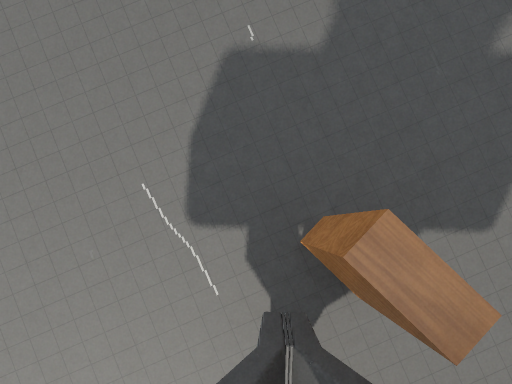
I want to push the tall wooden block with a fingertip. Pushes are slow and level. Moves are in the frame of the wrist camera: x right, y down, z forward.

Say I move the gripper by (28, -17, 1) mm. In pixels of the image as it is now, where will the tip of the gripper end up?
(372, 290)

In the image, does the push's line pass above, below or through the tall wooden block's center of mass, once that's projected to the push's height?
Below it

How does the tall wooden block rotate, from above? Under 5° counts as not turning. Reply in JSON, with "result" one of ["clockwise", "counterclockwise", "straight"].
{"result": "counterclockwise"}

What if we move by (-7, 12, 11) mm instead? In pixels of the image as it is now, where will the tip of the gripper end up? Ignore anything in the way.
(260, 367)
